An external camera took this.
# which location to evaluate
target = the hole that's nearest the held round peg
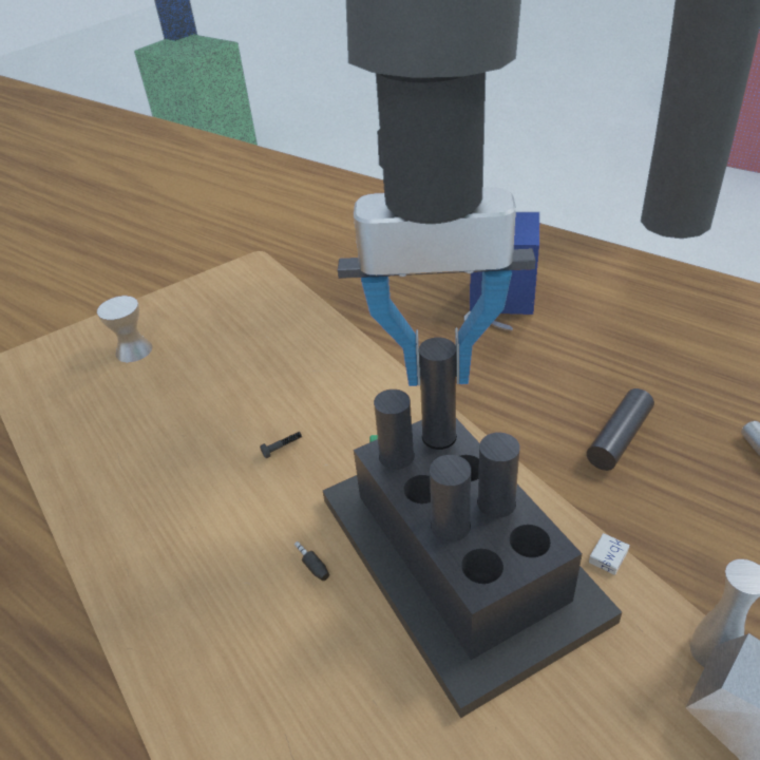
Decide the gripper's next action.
It's lined up and straight, so guide it straight in.
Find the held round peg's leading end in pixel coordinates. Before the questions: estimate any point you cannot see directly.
(439, 434)
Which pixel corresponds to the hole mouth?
(439, 436)
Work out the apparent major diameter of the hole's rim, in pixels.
35 px
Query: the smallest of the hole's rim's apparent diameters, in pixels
25 px
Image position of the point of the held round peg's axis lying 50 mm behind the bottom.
(438, 376)
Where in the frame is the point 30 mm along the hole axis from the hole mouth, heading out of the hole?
(438, 402)
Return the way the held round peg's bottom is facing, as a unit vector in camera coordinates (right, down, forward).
[0.07, 0.75, 0.66]
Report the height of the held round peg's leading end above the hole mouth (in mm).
1.9 mm
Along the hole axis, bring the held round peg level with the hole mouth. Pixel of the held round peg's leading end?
(439, 436)
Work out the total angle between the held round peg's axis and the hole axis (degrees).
0 degrees
